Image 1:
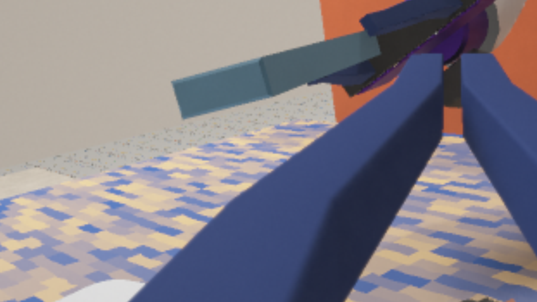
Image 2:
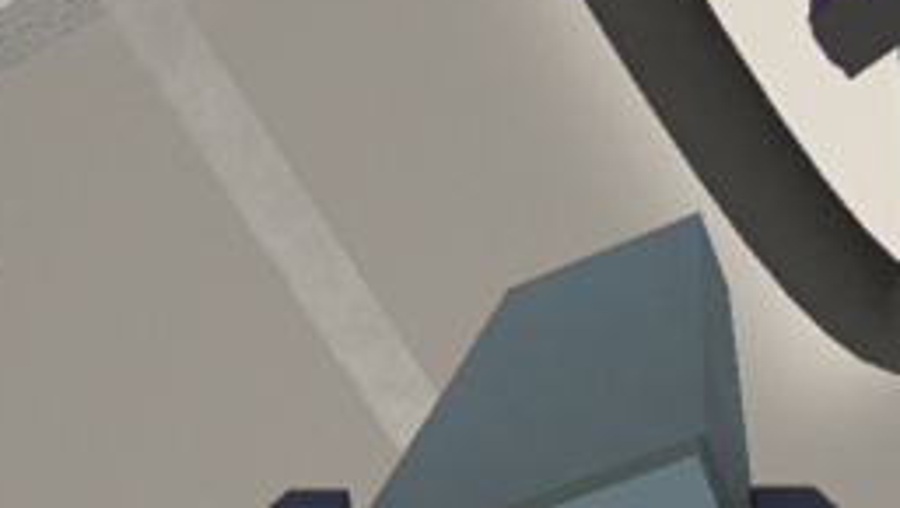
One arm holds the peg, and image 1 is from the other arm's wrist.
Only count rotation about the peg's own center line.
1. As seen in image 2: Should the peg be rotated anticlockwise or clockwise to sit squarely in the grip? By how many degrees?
22° clockwise
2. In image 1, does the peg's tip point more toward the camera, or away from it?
toward
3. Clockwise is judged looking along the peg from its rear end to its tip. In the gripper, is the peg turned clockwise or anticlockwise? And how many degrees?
22° anticlockwise
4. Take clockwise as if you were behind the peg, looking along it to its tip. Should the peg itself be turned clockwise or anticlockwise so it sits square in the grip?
clockwise
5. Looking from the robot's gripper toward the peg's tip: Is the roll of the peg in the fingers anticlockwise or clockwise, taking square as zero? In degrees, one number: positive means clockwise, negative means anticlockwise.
-22
